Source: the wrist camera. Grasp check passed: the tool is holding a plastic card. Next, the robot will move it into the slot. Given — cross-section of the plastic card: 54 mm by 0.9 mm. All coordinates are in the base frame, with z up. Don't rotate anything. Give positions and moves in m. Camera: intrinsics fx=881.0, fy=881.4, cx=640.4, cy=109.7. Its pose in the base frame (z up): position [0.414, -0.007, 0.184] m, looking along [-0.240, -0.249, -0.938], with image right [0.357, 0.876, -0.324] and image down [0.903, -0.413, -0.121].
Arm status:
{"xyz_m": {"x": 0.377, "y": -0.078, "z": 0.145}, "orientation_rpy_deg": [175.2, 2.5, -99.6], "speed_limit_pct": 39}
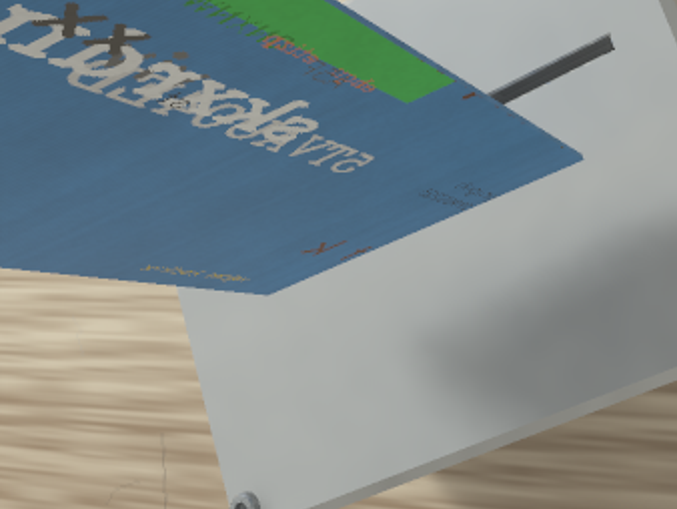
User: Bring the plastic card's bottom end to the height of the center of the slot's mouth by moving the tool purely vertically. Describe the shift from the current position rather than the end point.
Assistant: {"x": 0.000, "y": 0.000, "z": -0.013}
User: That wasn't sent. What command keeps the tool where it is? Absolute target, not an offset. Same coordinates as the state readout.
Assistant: {"x": 0.377, "y": -0.078, "z": 0.145}
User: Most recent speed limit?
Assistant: 39%
